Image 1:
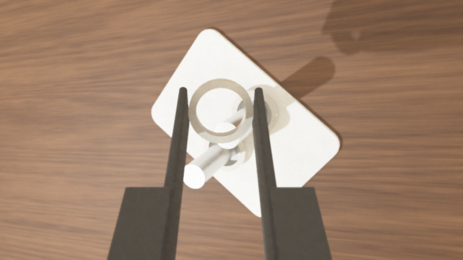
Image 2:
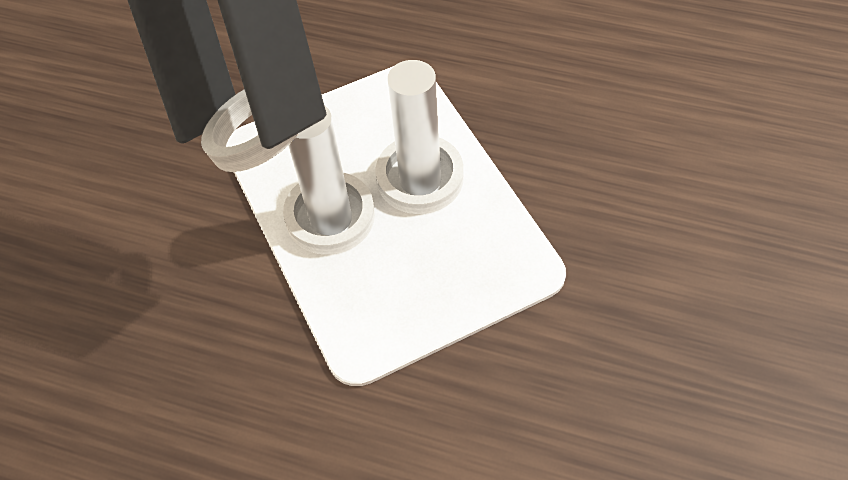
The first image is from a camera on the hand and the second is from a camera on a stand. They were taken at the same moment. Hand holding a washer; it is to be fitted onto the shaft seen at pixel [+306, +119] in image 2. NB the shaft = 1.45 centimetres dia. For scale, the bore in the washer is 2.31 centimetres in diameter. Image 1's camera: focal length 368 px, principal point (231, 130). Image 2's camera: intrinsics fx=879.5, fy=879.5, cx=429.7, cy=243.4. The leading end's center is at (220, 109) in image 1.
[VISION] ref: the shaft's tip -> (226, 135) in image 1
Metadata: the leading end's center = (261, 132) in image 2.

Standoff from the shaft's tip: 11.8 mm
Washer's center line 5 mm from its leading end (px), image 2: (251, 118)
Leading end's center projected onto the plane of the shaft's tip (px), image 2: (269, 159)
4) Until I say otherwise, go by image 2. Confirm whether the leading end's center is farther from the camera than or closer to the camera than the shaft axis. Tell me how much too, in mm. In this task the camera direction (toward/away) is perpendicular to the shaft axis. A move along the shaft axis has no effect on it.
11.2 mm closer
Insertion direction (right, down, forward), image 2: [0.04, 0.54, 0.84]
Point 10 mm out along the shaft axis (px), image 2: (301, 95)
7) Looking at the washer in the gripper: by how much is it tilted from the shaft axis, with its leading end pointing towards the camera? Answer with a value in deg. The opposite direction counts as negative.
18
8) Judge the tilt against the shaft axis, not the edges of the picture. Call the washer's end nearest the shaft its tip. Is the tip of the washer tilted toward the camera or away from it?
toward
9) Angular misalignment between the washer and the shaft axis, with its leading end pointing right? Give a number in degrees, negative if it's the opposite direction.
18
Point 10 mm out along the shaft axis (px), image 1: (218, 141)
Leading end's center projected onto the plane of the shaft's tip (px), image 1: (230, 103)
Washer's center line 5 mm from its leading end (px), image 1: (221, 112)
